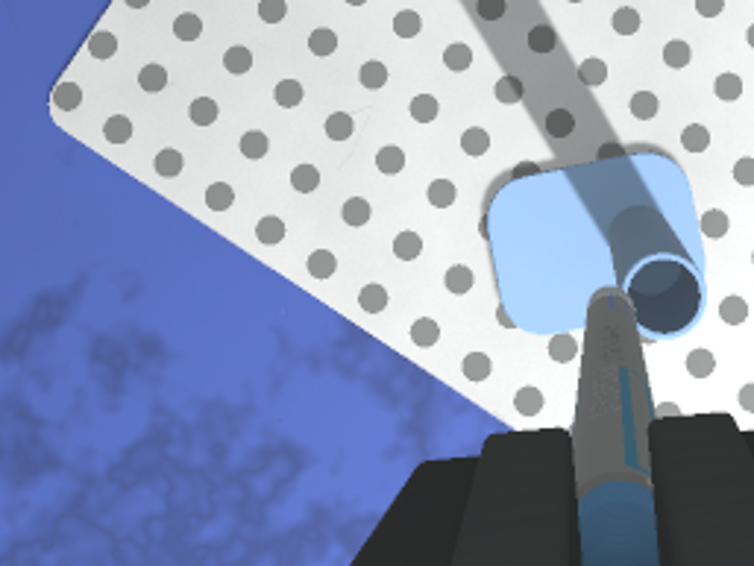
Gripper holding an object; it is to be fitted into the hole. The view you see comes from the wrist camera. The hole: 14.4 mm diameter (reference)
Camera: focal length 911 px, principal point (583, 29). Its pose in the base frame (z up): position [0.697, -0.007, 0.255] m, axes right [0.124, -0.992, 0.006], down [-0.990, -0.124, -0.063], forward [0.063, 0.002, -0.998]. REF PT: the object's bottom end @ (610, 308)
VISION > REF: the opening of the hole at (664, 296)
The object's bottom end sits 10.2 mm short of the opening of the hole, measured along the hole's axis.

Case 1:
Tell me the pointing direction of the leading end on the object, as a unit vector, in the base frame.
[-0.08, -0.04, -1.00]
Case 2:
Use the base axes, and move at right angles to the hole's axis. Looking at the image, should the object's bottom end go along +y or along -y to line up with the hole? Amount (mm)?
-y, 10.8 mm
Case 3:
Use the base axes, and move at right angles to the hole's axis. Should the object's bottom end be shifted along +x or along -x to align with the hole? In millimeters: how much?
+x, 1.2 mm
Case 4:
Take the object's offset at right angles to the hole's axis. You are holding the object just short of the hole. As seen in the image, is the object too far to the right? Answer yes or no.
No
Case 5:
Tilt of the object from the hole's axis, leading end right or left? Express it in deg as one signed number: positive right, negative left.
2
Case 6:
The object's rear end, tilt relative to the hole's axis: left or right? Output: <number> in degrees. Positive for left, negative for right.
2
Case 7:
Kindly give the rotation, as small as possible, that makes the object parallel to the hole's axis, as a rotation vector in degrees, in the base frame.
[2, -5, 0]
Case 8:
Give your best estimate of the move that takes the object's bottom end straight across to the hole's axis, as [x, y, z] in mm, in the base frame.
[1.2, -10.8, 0.0]
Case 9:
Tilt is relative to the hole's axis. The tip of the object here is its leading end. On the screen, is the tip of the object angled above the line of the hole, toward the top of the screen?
No
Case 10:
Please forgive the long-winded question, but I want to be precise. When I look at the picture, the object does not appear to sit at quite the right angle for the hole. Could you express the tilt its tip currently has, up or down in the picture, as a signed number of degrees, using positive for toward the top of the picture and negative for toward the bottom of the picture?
-5°
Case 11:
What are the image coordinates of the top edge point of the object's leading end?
(610, 290)
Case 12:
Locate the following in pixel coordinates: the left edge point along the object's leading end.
(592, 308)
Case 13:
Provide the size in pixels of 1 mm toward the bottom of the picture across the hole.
5.2
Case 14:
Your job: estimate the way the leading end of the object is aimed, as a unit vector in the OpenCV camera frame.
[0.02, 0.15, 0.99]
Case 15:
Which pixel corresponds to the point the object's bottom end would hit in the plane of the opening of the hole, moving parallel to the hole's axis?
(608, 295)
